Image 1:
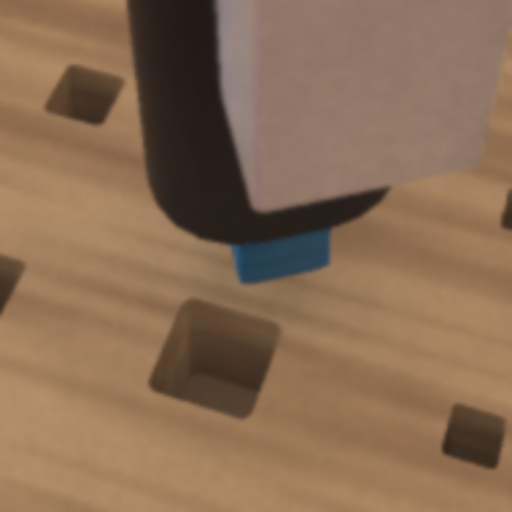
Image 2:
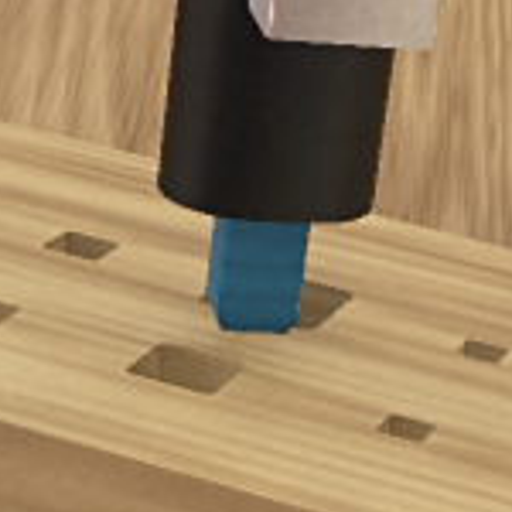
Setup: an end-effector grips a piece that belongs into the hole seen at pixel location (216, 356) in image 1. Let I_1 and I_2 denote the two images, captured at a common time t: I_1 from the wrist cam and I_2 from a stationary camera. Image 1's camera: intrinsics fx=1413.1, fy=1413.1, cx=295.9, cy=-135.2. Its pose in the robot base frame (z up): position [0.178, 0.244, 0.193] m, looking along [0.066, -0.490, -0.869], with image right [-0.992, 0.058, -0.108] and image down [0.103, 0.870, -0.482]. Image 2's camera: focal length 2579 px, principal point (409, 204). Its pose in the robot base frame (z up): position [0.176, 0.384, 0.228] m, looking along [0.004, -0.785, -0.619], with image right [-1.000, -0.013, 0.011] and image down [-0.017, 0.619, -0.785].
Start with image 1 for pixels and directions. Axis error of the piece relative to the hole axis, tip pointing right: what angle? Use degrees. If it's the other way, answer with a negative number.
0
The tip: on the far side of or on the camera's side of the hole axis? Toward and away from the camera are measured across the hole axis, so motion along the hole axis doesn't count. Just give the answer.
Far side
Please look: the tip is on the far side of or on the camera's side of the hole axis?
Far side
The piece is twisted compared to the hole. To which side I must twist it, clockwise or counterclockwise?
Clockwise
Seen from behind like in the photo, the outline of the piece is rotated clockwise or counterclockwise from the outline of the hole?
counterclockwise
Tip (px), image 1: (275, 246)
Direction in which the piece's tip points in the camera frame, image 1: [0.00, 0.75, 0.66]
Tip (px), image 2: (249, 319)
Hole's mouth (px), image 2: (186, 367)
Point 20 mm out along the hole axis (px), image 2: (213, 140)
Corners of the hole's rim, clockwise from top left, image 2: (121, 371), (163, 340), (250, 364), (211, 396)
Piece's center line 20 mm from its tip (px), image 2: (277, 98)
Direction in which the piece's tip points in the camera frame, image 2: [-0.14, 0.94, 0.33]
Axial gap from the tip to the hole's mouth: 2 mm
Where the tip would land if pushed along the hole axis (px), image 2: (247, 337)
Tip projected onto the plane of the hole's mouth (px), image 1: (275, 258)
